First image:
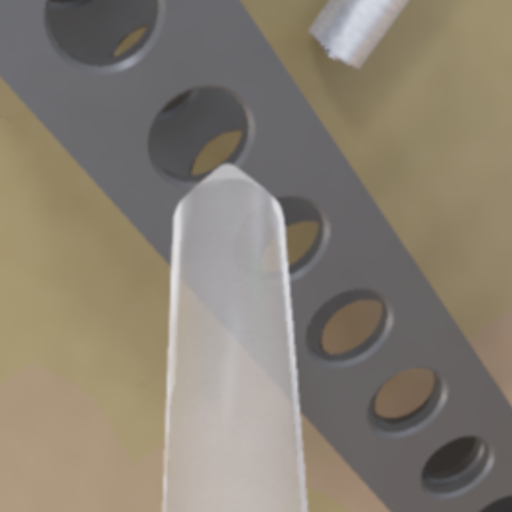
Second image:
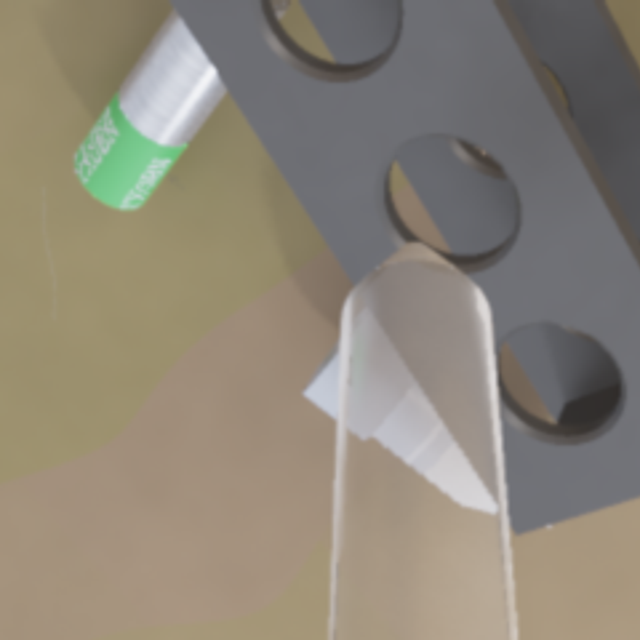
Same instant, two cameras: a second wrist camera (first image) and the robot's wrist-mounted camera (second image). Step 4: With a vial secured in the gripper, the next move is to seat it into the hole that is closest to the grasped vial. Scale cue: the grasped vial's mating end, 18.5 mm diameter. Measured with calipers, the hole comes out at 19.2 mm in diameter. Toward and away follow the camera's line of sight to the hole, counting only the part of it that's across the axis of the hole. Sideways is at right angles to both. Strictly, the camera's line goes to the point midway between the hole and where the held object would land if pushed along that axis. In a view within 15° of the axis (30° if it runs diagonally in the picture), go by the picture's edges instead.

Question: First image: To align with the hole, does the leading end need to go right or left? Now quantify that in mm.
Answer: 0 mm
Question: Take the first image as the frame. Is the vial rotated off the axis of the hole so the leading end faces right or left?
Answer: Right
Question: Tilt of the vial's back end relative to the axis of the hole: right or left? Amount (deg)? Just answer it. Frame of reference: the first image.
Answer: 16 degrees left
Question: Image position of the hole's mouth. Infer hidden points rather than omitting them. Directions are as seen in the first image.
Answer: (201, 138)
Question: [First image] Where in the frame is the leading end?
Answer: (227, 176)
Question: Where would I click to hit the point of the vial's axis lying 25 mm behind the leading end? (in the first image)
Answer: (229, 254)
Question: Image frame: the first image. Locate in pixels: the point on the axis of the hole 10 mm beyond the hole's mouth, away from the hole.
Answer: (219, 163)
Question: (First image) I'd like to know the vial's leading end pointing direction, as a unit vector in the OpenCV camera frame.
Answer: [-0.02, -0.67, 0.74]
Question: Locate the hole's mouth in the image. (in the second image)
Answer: (447, 206)
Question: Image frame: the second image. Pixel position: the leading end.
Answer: (414, 258)
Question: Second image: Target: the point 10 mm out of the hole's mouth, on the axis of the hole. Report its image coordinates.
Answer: (425, 241)
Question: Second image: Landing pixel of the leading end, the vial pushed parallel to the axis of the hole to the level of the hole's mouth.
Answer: (447, 206)
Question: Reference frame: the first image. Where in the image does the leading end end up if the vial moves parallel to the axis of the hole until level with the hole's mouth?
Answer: (202, 138)
